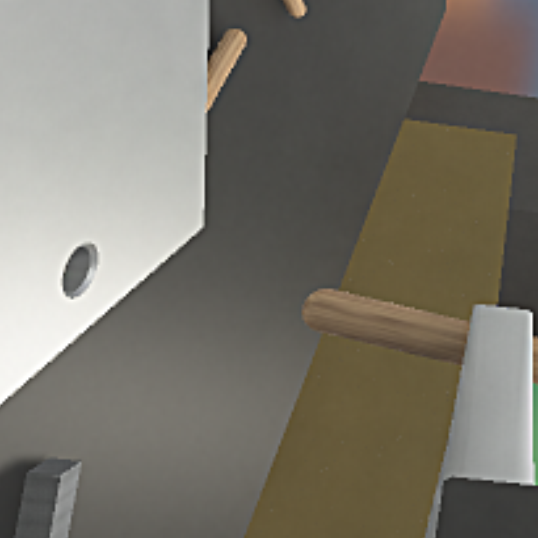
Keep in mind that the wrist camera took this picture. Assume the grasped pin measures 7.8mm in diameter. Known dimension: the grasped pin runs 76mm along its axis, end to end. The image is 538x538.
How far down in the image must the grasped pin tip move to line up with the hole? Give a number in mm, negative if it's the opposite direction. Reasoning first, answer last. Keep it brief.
Leading end at (304,305), hole at (80,270)
Gap along the axis ≈ 39.1 mm
Pushed straight in, it lands at (87,279)
Its miss has a component of 8.5 px down in the image
Scale that way ≈ 5.93 px/mm
Offset = 8.5 / 5.93 = 1.4 mm
Answer: -1.4
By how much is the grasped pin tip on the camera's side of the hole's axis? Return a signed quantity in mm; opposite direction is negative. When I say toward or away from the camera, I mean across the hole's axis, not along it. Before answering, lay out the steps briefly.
Leading end at (304,305), hole at (80,270)
Gap along the axis ≈ 39.1 mm
Pushed straight in, it lands at (87,279)
Its miss has a component of 9.3 px farther from the camera
Scale that way ≈ 3.14 px/mm
Offset = 9.3 / 3.14 = 3.0 mm
Answer: -3.0
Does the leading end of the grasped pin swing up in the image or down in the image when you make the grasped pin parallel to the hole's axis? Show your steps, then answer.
Leading end at (304,305)
30 mm back along its center line: (460,342)
If it were straight, that would be at (465,324)
The difference has a component of 17.8 px down in the image
At about 5.66 px/mm, that's 17.8 / 5.66 = 3.1 mm
Its tail end leans asin(3.1 / 30) = 6° that way, so its leading end points up in the image
Answer: Down
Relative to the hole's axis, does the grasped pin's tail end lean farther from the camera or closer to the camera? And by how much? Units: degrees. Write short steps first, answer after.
If it were straight, the grasped pin would be seen about 76° from end-on
It's seen about 71° from end-on
Its tail end leans 76 - 71 = 5° closer to the camera, so its leading end points farther from the camera
Answer: Closer, 5°
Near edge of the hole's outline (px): (67,268)
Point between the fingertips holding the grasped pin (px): (498,335)
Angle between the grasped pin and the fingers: 82°
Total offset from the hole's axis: 3.3 mm
